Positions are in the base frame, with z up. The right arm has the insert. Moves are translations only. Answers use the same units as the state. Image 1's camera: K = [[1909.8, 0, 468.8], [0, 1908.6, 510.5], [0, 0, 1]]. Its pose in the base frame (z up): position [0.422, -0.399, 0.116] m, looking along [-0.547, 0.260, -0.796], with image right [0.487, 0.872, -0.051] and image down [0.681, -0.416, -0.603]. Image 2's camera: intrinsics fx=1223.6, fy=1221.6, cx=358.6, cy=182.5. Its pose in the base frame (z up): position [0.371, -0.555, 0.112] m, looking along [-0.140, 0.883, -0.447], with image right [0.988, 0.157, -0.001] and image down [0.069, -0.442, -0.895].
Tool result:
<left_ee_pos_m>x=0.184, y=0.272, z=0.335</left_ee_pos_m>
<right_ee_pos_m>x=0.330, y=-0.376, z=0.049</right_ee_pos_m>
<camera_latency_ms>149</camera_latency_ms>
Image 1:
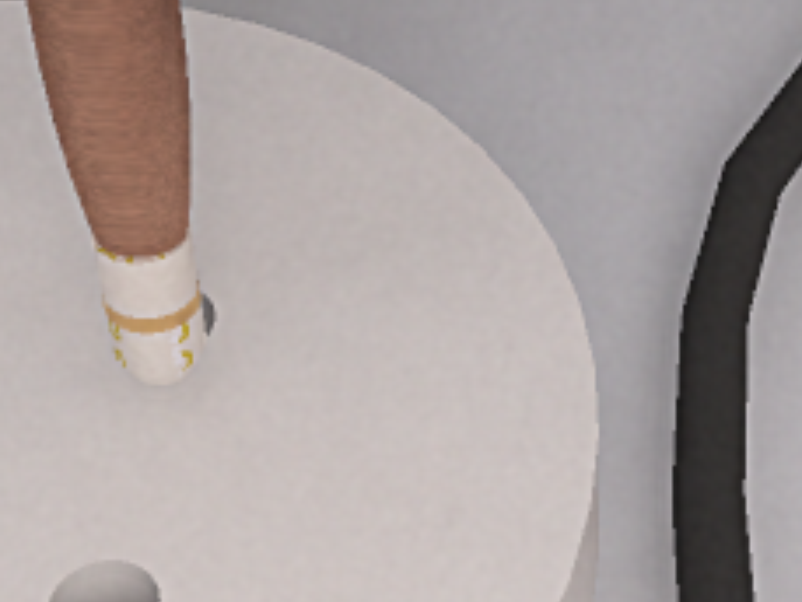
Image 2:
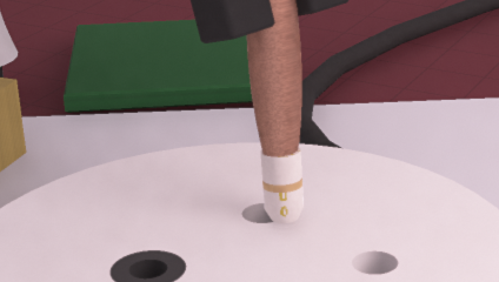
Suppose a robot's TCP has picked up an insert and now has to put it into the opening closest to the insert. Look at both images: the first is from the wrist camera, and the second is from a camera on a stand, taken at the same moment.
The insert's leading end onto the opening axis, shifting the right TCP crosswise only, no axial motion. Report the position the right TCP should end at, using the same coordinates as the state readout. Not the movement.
x=0.326, y=-0.374, z=0.049
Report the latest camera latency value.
149 ms
